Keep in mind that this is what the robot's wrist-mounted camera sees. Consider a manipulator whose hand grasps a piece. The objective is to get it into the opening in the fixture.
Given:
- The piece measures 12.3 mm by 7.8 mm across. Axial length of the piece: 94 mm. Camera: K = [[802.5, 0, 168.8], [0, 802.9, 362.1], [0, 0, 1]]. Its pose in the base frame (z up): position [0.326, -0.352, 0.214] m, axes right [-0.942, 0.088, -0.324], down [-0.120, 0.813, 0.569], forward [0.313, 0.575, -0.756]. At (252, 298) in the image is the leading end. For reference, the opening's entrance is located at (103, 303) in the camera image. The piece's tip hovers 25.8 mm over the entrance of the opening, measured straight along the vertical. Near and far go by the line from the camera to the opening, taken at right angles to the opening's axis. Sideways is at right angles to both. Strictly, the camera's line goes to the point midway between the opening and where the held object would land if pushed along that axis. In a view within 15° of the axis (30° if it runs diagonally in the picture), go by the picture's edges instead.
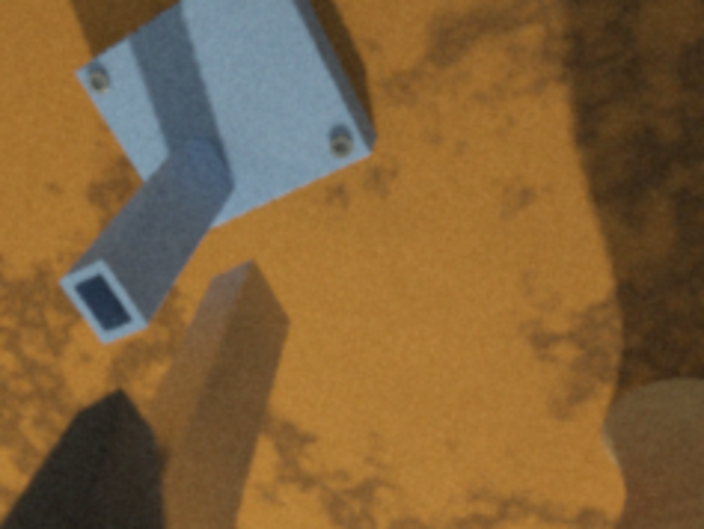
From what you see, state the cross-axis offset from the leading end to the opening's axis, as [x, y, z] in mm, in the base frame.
[39.3, 20.8, 0.0]
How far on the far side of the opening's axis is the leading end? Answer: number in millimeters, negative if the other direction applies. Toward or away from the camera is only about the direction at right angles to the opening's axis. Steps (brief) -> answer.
Leading end at (252, 298), opening at (103, 303)
Gap along the axis ≈ 25.8 mm
Pushed straight in, it lands at (287, 225)
Its miss has a component of 163.8 px nearer to the camera
Scale that way ≈ 4.25 px/mm
Offset = 163.8 / 4.25 = 38.5 mm
Answer: -38.5
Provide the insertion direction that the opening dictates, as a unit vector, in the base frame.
[0.00, 0.00, -1.00]
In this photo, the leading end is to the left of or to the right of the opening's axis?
right
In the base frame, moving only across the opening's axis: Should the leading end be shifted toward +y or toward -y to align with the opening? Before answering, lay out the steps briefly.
Move to the right ≈ -22.0 mm, along [-0.84, 0.54, 0.00]
Move further from the camera ≈ 38.6 mm, along [0.54, 0.84, 0.00]
y: -22.0 × 0.54 + 38.6 × 0.84 = 20.5 mm
Answer: +y
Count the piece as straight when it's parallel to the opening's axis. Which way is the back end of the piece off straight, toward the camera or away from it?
Toward the camera, by 5°.
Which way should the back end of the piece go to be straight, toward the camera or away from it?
Away from the camera, by 5°.
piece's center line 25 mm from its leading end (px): (219, 386)
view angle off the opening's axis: 40°
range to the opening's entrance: 17.0 cm
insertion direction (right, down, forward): [0.32, -0.57, 0.76]
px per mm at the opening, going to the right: 4.8
